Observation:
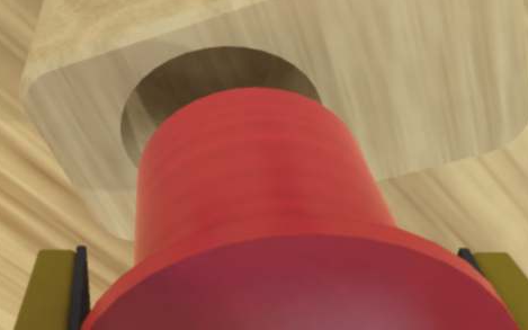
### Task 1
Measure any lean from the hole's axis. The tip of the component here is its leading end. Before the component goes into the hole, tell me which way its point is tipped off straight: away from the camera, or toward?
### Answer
Away
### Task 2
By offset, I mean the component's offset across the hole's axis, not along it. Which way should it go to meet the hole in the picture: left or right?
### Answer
Left
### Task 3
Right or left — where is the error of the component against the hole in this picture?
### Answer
Right
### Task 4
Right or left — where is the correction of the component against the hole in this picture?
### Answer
Left
